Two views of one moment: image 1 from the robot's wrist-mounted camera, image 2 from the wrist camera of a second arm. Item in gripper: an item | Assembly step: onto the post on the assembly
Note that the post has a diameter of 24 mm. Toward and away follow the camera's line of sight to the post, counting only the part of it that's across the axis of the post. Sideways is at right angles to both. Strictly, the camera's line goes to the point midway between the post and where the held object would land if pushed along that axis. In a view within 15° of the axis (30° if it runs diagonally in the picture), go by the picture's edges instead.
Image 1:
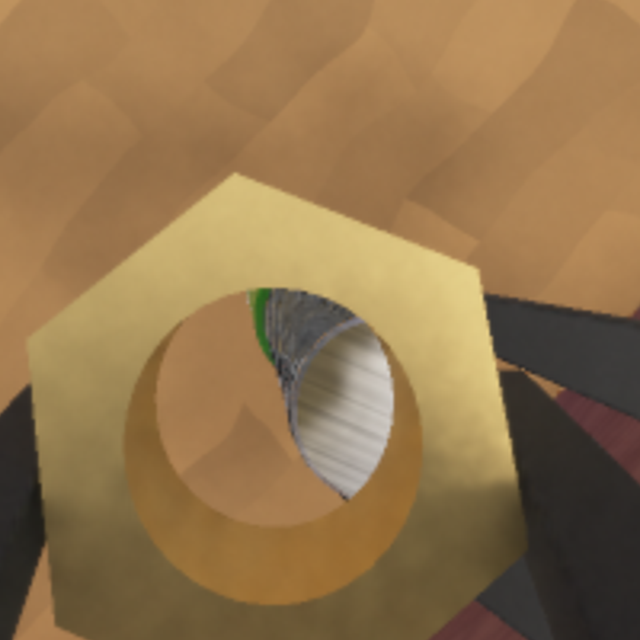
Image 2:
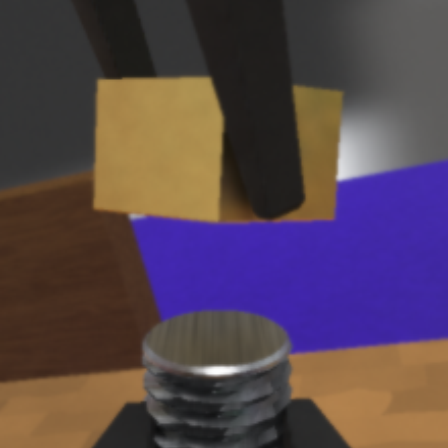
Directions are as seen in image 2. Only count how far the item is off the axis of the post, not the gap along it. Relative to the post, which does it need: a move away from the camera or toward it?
toward
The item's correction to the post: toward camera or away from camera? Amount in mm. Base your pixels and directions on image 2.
Toward camera, 16.0 mm.
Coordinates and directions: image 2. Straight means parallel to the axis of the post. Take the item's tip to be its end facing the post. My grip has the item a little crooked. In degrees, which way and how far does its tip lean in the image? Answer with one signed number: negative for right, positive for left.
4°
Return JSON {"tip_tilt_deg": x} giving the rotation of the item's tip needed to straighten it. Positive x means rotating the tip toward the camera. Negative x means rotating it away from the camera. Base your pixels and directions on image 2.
{"tip_tilt_deg": -6}
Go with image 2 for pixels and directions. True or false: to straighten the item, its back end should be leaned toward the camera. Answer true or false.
true
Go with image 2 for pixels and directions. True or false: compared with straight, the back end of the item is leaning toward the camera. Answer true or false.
false
